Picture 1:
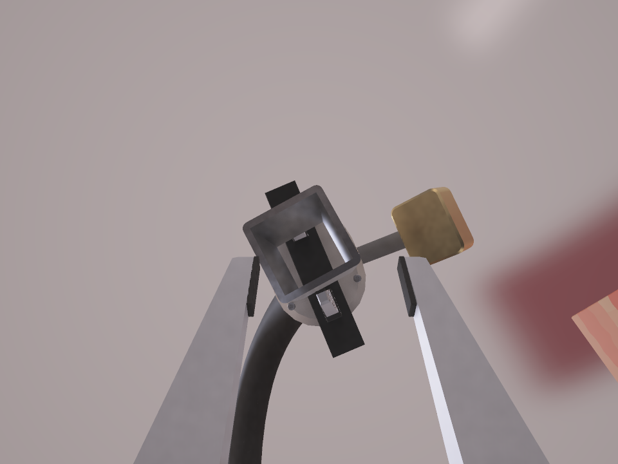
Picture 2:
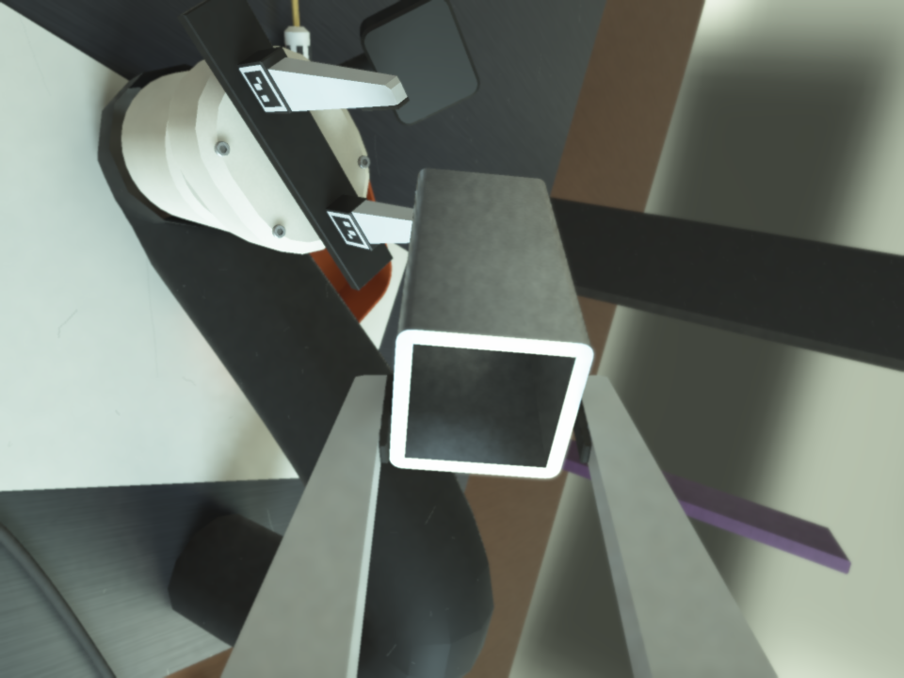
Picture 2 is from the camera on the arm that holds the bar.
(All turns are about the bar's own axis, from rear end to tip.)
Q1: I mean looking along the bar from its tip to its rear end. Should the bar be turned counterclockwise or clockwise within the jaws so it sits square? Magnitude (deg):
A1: Clockwise, 6°
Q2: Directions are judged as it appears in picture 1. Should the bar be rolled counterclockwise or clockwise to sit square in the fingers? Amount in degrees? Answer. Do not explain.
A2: Clockwise, 6°
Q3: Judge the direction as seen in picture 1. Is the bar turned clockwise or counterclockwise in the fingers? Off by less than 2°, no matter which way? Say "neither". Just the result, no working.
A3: Counterclockwise
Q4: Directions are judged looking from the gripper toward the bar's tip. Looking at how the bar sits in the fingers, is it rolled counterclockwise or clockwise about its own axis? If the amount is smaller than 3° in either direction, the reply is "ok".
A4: Clockwise
